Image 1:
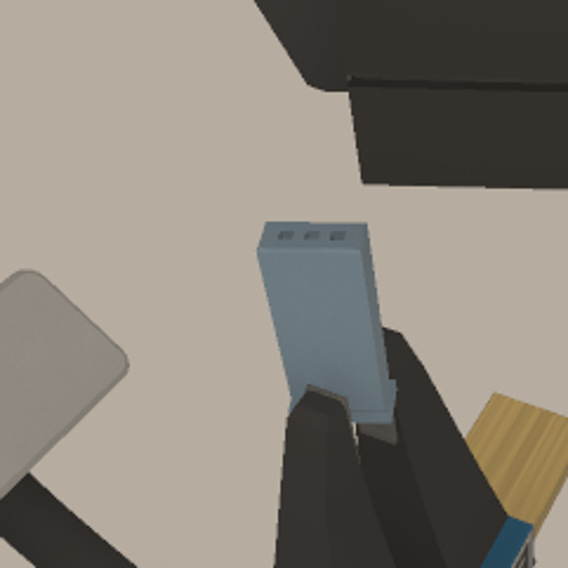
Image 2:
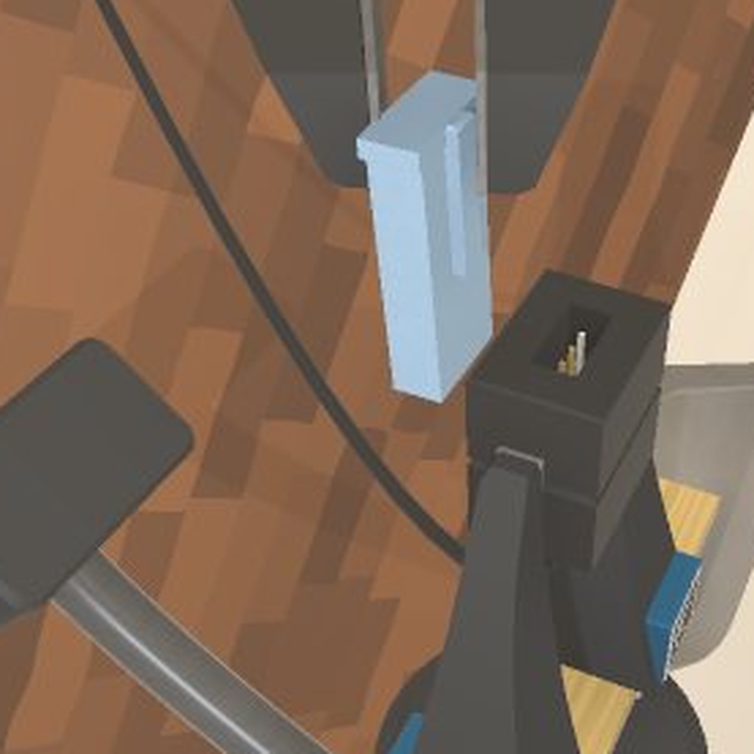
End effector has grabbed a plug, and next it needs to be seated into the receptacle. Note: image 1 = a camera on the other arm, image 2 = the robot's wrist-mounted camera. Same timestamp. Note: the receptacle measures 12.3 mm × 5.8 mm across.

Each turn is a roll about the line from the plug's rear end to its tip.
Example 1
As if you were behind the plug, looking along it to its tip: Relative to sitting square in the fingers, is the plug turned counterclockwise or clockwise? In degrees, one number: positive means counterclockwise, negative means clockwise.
-23
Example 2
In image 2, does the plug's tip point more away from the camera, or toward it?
Away
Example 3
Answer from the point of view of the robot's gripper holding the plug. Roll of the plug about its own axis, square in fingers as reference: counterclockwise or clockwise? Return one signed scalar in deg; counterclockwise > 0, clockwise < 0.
-23
